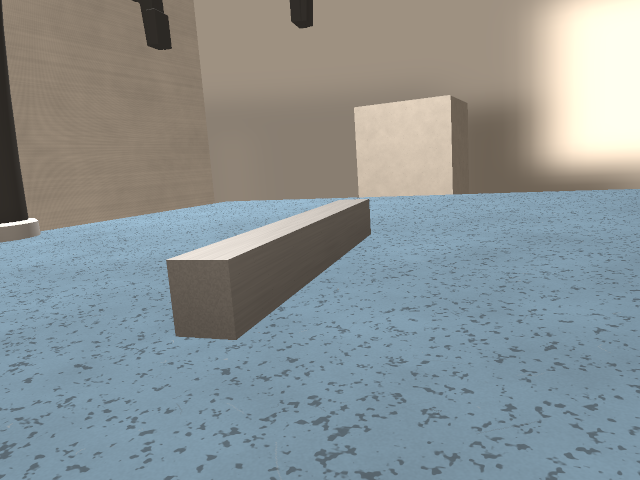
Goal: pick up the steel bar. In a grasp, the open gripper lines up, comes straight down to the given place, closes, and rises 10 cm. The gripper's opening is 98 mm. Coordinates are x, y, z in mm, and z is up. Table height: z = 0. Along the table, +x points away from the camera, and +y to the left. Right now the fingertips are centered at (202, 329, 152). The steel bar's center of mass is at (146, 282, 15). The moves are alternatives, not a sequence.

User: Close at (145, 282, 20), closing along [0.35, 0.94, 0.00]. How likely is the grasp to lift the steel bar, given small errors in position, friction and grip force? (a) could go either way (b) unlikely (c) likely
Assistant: a

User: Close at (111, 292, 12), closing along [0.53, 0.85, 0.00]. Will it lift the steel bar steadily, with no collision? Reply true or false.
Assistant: false

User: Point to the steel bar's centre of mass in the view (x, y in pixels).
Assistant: (308, 242)

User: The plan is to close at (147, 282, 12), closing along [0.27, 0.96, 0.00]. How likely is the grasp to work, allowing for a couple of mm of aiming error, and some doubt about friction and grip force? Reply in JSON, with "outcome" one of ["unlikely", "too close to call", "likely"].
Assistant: {"outcome": "likely"}

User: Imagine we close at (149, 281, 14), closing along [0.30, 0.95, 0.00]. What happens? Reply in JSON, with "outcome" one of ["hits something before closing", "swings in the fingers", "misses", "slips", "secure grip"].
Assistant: {"outcome": "secure grip"}

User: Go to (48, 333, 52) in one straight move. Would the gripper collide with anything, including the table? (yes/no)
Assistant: no

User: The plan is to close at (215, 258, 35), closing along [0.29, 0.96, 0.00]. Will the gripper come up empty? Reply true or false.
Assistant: true

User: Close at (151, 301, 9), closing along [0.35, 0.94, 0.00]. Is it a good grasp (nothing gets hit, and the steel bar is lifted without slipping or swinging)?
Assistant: Yes

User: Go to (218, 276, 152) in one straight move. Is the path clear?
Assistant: Yes.

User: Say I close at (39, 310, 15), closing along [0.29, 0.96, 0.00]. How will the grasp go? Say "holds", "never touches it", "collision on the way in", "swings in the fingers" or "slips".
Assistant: swings in the fingers
